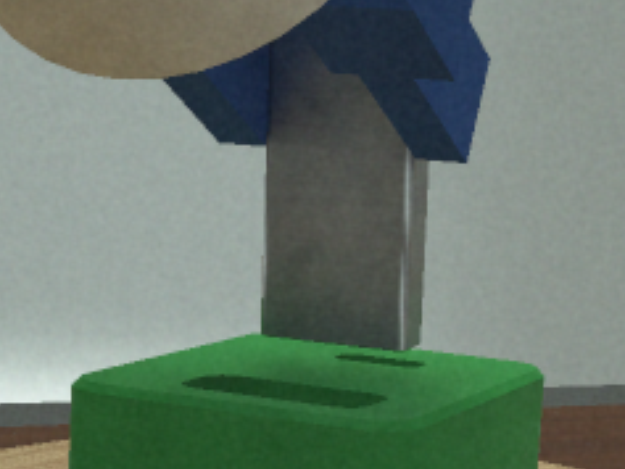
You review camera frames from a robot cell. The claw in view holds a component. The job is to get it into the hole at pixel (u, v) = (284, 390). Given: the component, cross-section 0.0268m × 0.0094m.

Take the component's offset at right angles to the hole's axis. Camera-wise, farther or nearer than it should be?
Farther
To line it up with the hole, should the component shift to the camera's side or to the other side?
the camera's side
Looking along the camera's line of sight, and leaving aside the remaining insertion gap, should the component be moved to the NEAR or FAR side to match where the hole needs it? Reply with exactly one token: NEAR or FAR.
NEAR
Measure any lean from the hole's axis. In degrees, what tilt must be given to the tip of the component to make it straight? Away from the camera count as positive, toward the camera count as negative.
-2°
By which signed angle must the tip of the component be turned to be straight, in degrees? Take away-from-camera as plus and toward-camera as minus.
-2°
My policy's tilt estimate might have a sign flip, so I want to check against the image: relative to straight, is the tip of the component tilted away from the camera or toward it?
The tip is tilted away from the camera.
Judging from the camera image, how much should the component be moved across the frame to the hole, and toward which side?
8.8 mm toward the left
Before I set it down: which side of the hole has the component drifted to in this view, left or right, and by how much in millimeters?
Right, 8.8 millimeters
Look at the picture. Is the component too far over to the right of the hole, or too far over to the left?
right
